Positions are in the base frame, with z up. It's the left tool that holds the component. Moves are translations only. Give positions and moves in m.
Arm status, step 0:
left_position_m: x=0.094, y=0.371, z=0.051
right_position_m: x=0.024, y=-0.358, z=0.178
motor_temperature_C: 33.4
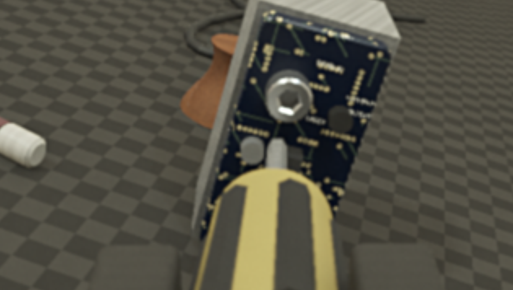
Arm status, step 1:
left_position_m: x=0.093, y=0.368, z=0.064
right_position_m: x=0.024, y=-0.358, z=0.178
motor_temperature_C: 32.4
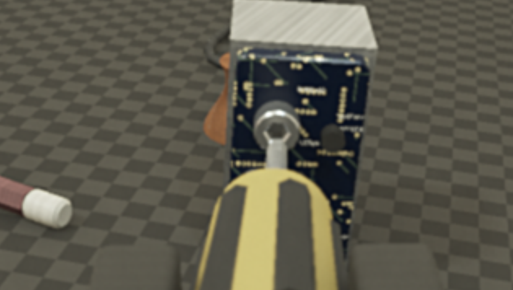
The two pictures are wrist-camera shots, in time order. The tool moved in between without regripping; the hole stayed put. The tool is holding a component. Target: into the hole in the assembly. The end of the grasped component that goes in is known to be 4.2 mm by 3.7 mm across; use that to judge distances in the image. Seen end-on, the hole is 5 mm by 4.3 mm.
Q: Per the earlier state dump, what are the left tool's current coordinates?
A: x=0.093, y=0.368, z=0.064
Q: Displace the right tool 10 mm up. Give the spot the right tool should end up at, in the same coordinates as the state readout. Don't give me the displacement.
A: x=0.024, y=-0.358, z=0.188
